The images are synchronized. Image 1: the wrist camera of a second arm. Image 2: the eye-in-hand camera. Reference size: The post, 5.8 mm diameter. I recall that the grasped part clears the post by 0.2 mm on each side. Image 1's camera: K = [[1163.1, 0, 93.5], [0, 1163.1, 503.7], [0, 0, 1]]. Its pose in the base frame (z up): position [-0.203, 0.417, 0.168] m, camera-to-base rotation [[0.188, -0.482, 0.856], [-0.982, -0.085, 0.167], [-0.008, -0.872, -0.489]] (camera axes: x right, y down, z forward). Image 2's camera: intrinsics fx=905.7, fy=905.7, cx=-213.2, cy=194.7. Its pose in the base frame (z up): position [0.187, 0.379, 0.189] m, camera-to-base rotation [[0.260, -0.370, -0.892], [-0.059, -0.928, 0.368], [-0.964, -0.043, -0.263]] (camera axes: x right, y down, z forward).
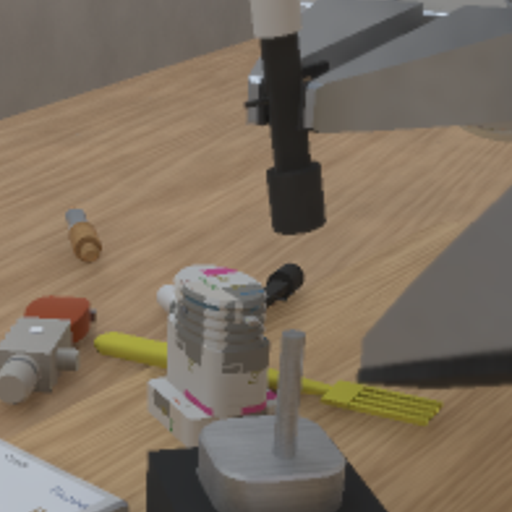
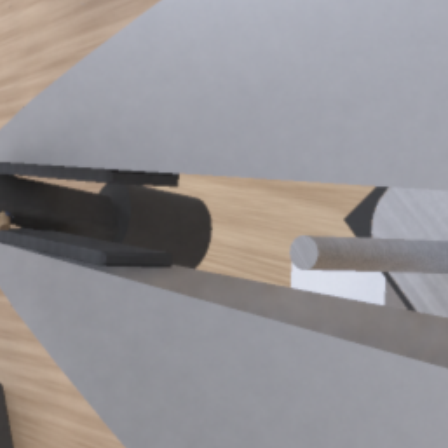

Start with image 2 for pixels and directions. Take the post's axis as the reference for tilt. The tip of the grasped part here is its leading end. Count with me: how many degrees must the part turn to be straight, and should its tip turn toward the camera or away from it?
6 degrees, away from the camera.
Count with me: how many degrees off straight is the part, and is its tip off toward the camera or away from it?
6 degrees, toward the camera.
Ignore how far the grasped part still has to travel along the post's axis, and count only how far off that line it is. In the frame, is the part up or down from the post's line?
It's up from the line in the frame.
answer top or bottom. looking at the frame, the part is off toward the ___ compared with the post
top
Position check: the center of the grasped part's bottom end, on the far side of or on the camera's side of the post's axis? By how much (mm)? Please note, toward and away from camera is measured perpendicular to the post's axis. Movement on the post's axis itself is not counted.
3.1 mm to the camera's side
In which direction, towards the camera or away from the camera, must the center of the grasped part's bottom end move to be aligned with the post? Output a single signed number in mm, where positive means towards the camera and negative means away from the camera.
-3.1
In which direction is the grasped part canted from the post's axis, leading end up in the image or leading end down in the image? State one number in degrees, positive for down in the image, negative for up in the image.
9
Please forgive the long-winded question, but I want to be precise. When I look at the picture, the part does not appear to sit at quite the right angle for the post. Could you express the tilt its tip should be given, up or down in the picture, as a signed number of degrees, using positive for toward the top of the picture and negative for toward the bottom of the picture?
+9°
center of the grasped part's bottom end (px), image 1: [299, 226]
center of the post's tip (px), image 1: [293, 333]
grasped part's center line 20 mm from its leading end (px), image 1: [290, 141]
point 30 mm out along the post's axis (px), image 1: [303, 211]
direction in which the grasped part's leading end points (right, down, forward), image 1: [0.19, 0.85, 0.48]
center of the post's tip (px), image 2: [303, 252]
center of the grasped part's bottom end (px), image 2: [187, 236]
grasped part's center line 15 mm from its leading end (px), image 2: [100, 218]
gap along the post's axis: 25.6 mm
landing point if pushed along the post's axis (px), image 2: [319, 241]
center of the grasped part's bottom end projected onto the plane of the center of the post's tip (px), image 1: [291, 328]
